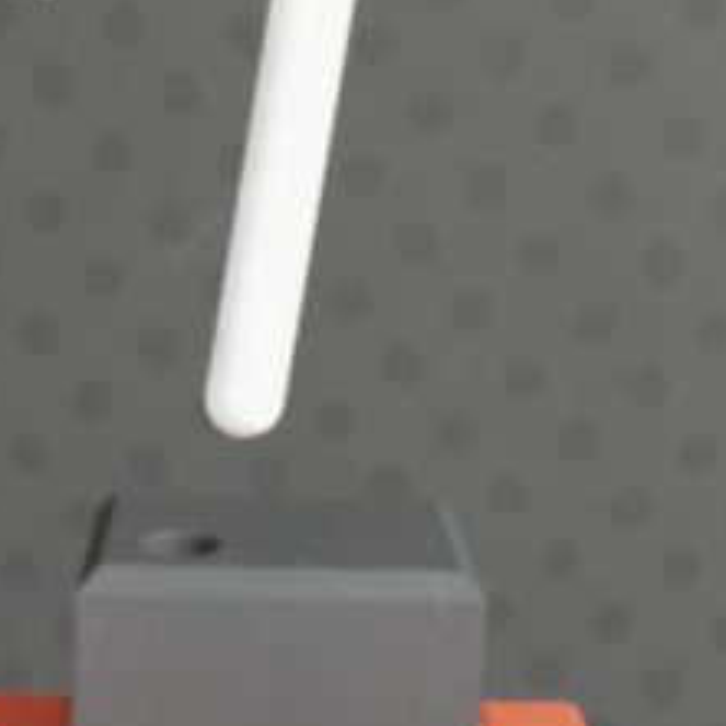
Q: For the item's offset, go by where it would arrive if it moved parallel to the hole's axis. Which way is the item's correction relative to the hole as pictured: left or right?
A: Left

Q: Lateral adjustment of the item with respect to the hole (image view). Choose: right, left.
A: Left

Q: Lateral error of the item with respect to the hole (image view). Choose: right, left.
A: Right

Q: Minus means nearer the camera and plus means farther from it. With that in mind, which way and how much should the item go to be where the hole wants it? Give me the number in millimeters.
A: +11.6 mm

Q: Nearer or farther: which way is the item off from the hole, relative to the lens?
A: Nearer

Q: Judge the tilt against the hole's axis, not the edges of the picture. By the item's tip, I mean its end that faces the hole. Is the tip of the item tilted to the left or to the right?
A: The tip is tilted to the left.

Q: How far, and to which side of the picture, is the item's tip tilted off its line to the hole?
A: 9° to the left

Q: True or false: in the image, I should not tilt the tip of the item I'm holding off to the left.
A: True

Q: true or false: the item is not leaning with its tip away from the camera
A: true

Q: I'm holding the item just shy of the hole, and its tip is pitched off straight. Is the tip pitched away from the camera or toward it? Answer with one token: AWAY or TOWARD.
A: TOWARD
